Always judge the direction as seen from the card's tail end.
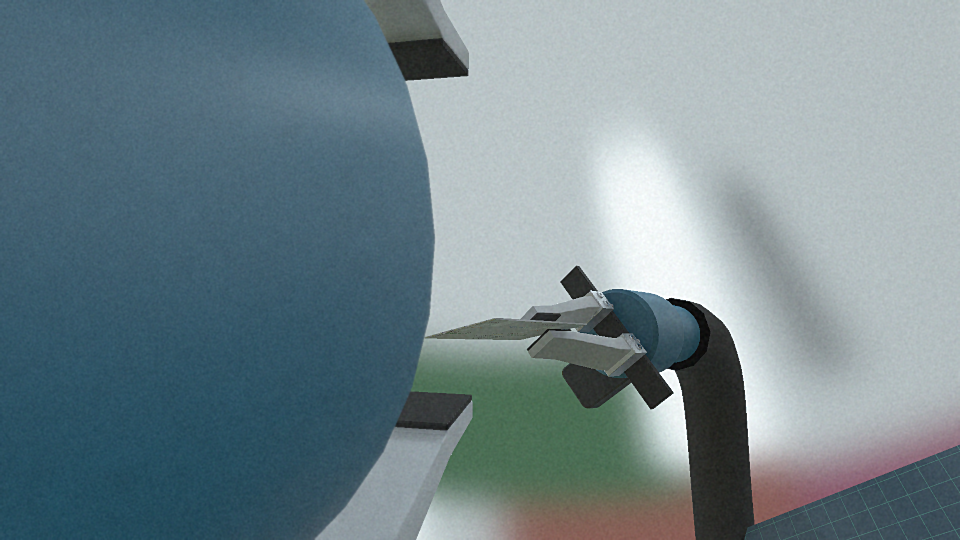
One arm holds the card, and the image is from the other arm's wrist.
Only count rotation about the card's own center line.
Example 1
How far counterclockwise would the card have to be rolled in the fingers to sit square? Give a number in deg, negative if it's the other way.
-28
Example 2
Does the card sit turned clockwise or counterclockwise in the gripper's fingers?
Counterclockwise
